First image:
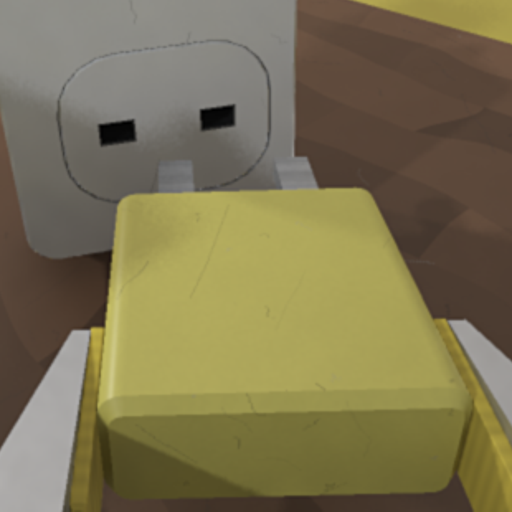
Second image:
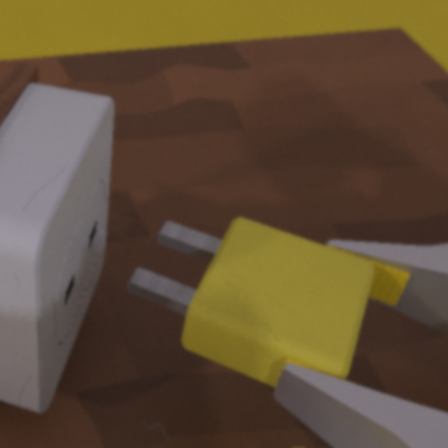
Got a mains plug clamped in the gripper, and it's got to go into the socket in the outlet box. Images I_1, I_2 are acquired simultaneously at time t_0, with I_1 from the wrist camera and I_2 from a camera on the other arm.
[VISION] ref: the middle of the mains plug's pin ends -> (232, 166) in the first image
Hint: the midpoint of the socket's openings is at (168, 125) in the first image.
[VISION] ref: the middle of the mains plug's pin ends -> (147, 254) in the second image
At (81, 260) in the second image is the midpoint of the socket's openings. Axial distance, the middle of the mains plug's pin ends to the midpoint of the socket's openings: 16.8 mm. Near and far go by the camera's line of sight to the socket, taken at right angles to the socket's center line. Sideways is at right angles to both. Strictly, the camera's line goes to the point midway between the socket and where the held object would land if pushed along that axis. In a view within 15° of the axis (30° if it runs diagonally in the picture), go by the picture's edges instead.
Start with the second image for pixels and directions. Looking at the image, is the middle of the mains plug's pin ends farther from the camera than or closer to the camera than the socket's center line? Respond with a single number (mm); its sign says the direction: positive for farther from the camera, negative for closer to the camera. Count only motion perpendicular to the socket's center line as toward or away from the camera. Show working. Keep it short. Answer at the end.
The second image: tip at (147, 254), socket at (81, 260)
The first image: tip at (232, 166), socket at (168, 125)
Let g be the gap along the axis, d the offset away from the second image's camera, and s the offset downward in the second image
s ≈ -6.3 mm
In the second image it looks 17.8 mm out along the axis: 0.98 g + 0.18 d = 17.8
In the first image it looks 11.5 mm out along the axis: 0.52 g + 0.74 d + 0.42 s = 11.5
Solving: g = 16.8 mm, d = 7.3 mm
So: 7.3
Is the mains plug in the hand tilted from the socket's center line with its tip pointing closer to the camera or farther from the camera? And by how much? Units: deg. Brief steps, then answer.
If it were straight, the mains plug would be seen about 84° from end-on
It's seen about 78° from end-on
Its back end leans 84 - 78 = 6° closer to the camera, so its tip points farther from the camera
So: farther, 6°
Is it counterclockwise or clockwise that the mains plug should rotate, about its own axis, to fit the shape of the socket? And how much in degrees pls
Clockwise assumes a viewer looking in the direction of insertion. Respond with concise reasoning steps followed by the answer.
Across its tip, its midline runs from (127, 286) to (165, 225)
Matched to the socket, that would run from (127, 287) to (165, 223)
So it's rolled about 2° clockwise
So: counterclockwise, 2°
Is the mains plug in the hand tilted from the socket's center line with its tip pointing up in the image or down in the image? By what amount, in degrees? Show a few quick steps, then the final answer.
Tip at (147, 254)
50 mm back along its center line: (327, 323)
If it were straight, that would be at (331, 299)
The difference has a component of 23.6 px down in the image
At about 3.82 px/mm, that's 23.6 / 3.82 = 6.2 mm
Its back end leans asin(6.2 / 50) = 7° that way, so its tip points up in the image
So: up, 7°
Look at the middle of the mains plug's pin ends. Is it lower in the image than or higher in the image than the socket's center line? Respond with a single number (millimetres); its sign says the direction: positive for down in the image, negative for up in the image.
-6.3
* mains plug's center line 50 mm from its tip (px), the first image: (273, 400)
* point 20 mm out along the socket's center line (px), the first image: (186, 178)
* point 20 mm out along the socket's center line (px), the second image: (151, 278)
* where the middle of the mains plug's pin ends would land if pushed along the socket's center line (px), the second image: (91, 240)
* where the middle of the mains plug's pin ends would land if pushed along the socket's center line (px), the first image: (211, 123)
